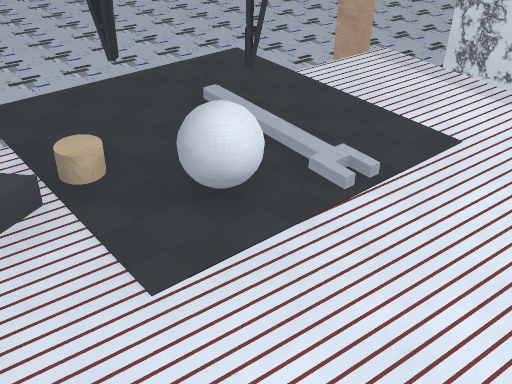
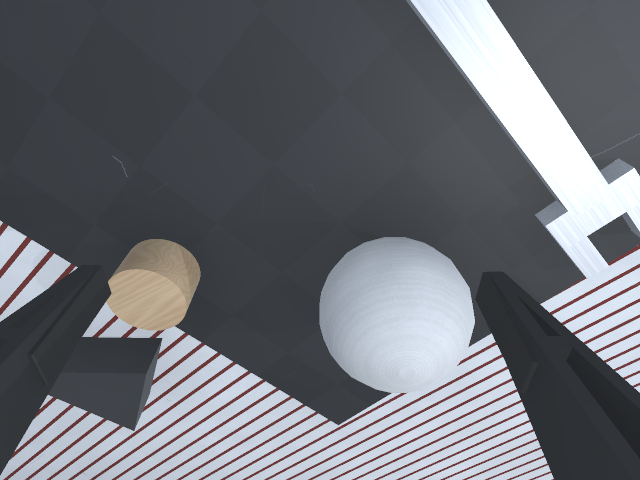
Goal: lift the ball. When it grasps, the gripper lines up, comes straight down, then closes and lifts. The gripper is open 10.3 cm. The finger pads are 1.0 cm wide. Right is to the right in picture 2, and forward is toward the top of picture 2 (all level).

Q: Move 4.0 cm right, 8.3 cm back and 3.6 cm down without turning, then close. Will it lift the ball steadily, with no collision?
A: No.

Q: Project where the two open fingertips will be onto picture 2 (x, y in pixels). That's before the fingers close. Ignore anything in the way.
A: (280, 375) and (503, 379)

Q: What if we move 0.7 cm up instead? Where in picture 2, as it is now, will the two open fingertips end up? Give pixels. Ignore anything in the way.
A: (95, 296) and (487, 302)

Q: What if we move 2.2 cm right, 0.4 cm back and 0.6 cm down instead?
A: (196, 276) and (544, 282)
